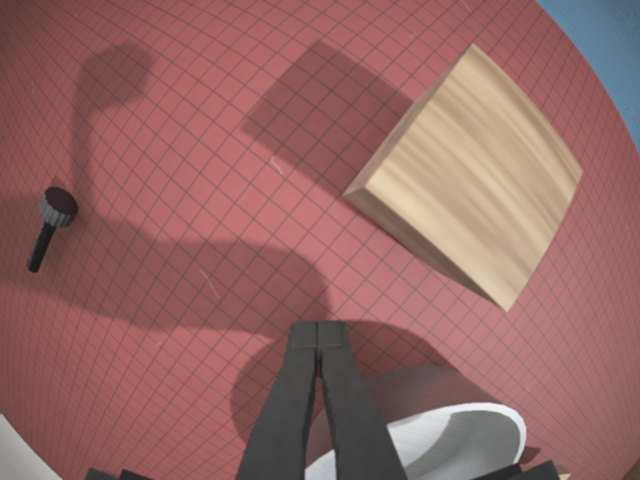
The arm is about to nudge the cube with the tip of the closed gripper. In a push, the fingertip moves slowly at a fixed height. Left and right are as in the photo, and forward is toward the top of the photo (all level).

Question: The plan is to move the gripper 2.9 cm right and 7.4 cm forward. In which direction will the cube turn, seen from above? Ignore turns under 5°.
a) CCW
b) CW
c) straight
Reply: b
